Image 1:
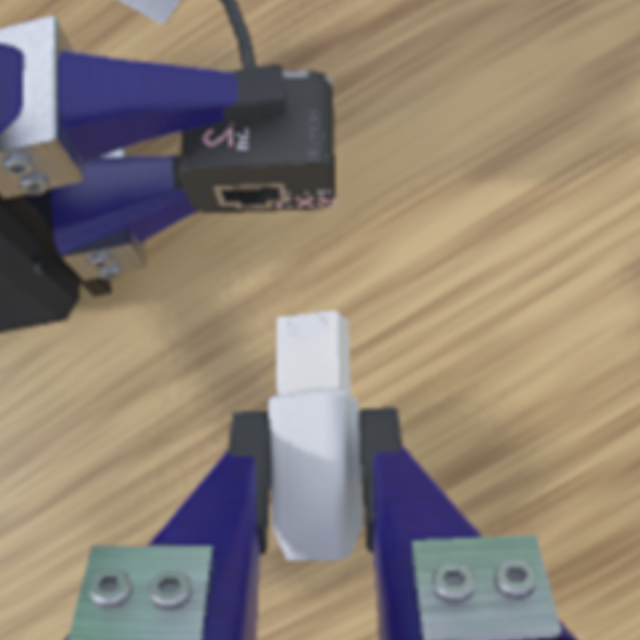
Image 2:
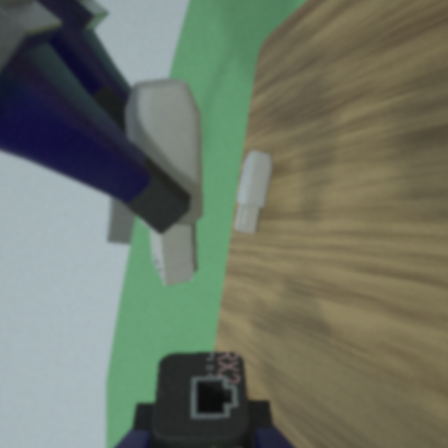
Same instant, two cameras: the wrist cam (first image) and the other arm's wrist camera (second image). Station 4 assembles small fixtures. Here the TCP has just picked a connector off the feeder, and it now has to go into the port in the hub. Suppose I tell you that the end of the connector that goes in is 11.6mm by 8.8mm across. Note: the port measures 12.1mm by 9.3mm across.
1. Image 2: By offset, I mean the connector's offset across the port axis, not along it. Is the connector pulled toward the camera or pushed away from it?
pushed
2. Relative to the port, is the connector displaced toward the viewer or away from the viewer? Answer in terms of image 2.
Away from the viewer
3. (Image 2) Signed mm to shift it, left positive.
-7 mm
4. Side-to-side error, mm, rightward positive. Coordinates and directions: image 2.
-7 mm
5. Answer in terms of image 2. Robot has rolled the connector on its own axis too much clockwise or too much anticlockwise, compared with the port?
anticlockwise
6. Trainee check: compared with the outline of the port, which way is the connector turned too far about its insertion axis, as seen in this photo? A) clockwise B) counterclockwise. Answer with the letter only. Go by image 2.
B
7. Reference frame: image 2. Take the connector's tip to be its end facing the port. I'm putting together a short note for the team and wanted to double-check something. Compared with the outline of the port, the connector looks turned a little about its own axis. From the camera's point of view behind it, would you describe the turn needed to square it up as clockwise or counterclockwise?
Clockwise
